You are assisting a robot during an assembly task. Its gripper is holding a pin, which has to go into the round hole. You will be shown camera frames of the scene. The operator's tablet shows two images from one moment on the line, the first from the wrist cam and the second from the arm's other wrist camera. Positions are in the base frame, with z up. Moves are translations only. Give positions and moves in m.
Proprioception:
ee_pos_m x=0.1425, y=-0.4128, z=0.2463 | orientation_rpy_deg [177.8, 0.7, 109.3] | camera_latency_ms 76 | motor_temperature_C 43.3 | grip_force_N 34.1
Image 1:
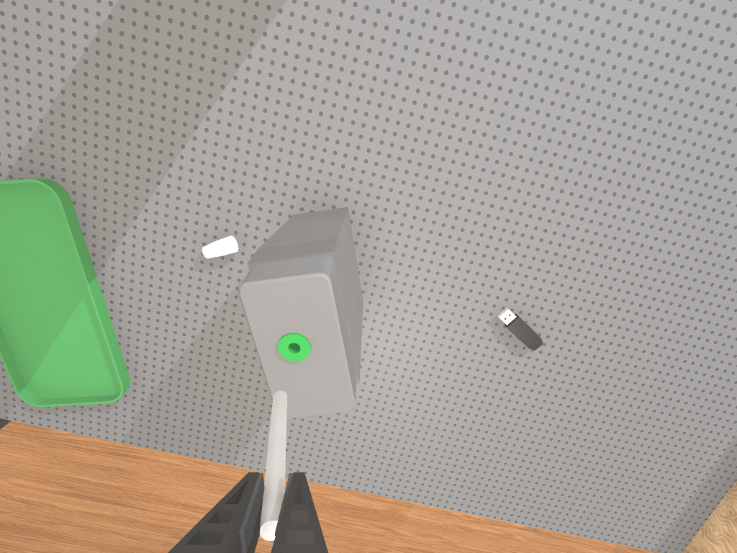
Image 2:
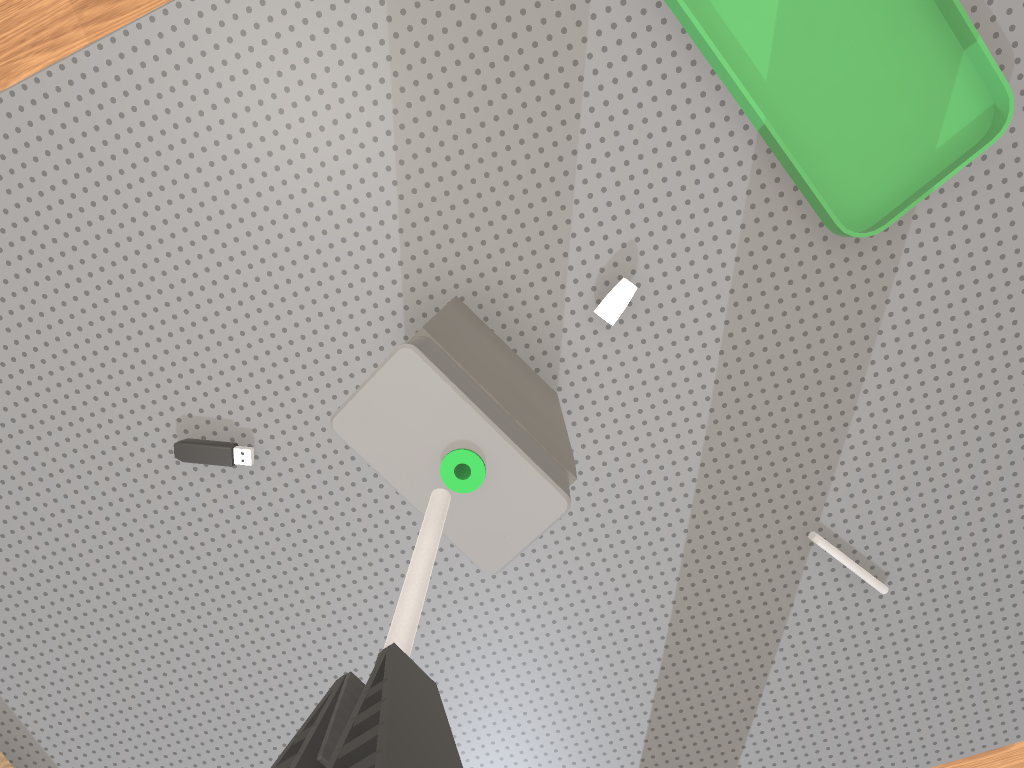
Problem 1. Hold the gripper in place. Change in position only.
x=0.0000, y=0.0000, z=0.0000
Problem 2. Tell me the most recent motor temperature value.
43.3 C
